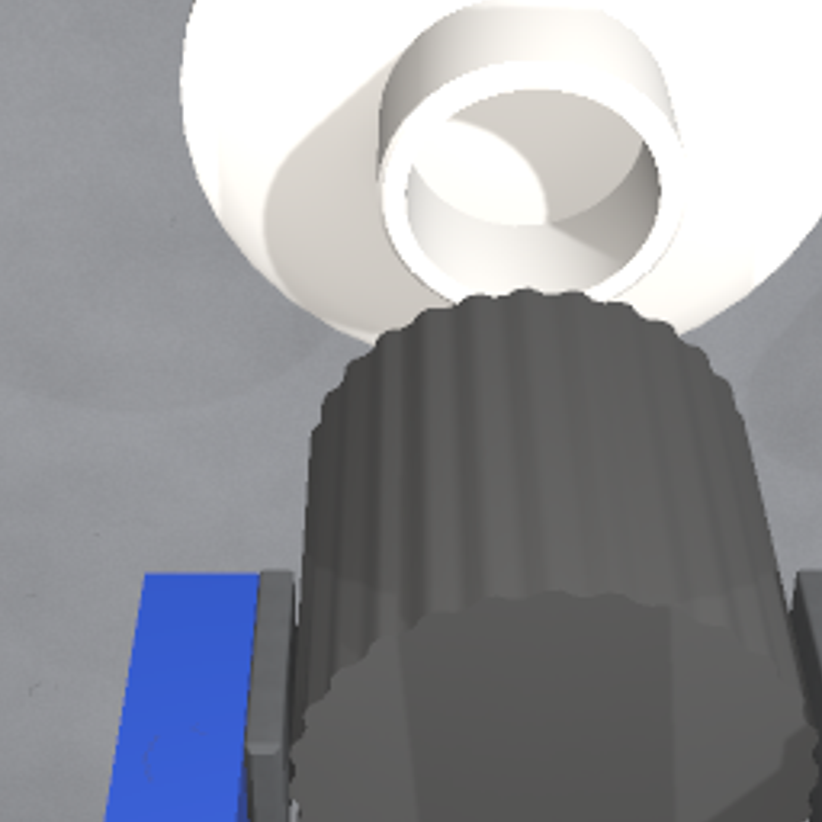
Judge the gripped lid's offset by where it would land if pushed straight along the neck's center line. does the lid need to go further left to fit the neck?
no
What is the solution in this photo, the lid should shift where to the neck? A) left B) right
B
